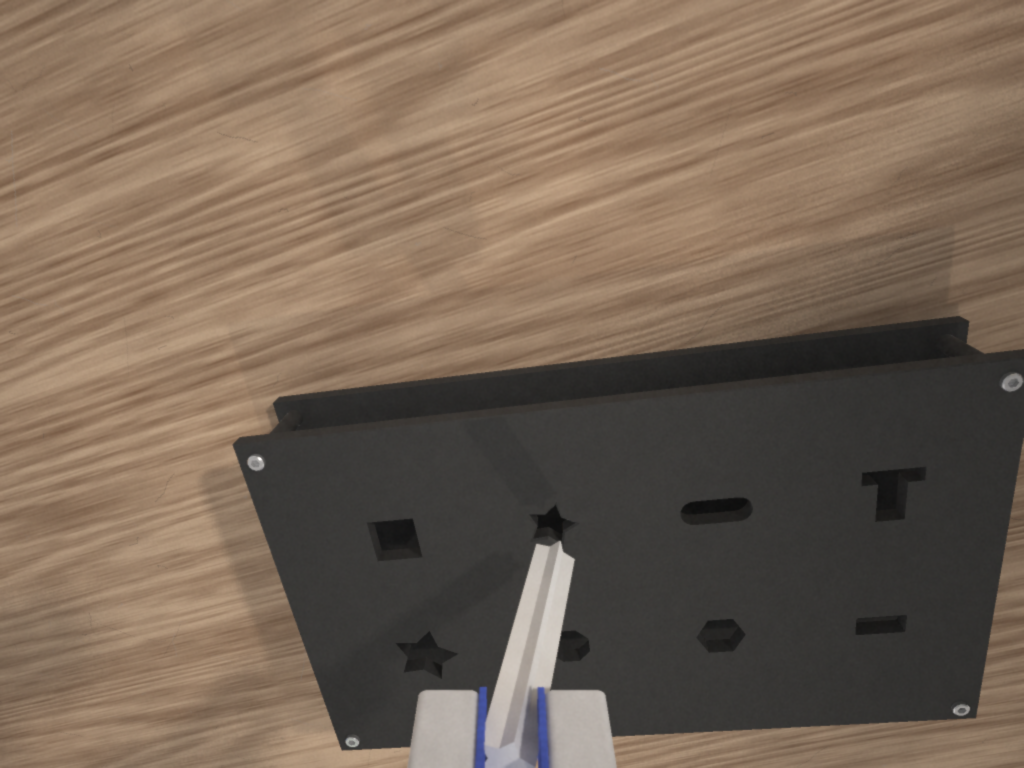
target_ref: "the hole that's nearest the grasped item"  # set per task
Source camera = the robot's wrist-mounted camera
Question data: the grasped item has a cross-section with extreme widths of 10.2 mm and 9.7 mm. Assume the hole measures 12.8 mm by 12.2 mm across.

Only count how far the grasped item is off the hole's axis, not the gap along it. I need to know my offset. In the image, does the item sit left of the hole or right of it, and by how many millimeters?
Right of it, 0.6 mm
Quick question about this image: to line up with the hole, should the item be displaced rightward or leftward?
It should be displaced leftward.
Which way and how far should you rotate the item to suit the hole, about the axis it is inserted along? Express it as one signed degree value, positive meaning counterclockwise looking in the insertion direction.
+9°
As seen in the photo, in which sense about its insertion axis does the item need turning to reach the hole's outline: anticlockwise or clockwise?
anticlockwise
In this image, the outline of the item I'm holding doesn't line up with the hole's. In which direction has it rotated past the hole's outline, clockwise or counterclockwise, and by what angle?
Clockwise, 9°.
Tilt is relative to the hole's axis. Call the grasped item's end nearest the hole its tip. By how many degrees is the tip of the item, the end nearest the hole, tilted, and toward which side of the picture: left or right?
8° to the right
